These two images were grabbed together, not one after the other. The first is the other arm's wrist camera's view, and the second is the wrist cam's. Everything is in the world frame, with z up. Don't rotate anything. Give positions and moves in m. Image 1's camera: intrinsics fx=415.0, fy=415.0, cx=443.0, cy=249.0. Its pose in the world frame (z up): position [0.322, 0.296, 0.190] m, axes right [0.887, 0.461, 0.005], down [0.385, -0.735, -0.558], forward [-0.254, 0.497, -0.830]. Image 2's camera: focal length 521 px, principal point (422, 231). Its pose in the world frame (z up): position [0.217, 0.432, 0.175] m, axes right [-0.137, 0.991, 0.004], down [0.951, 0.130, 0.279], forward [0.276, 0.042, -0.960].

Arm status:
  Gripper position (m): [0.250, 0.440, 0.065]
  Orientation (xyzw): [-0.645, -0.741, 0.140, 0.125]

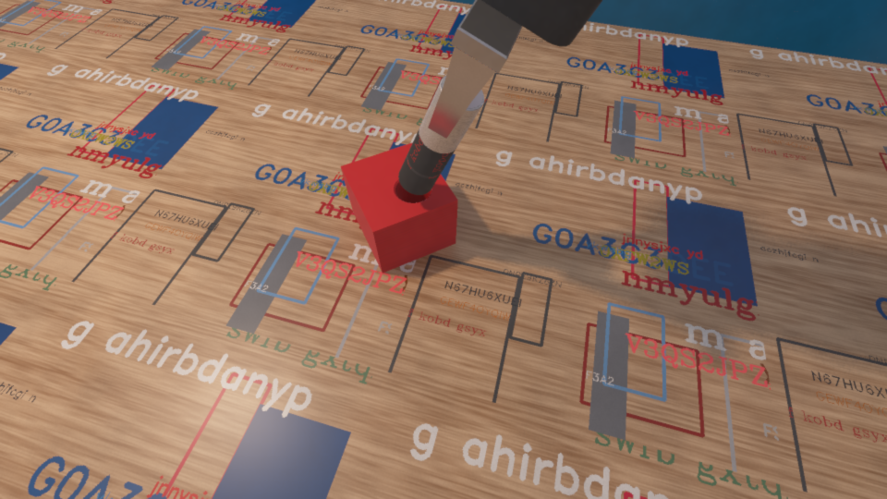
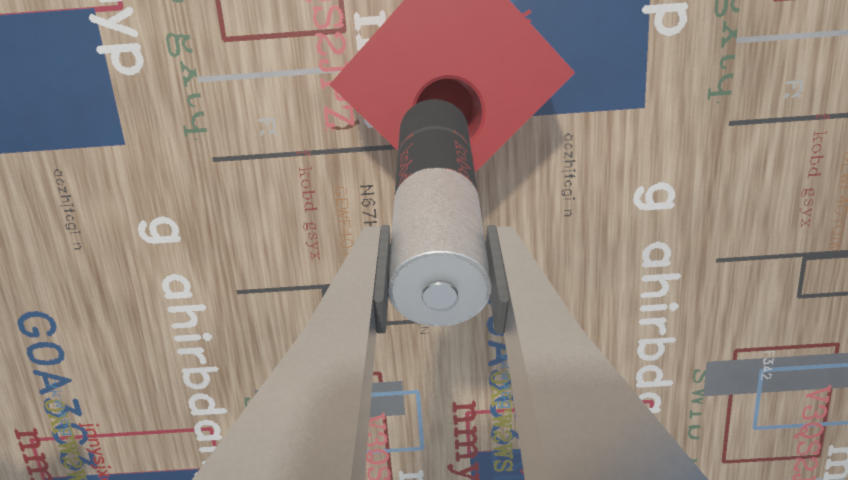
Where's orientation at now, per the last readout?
[-0.645, -0.741, 0.140, 0.125]
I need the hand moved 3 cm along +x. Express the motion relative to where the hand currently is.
[0.030, 0.000, 0.000]
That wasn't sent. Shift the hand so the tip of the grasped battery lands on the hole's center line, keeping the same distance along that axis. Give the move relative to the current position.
[-0.005, 0.005, 0.000]
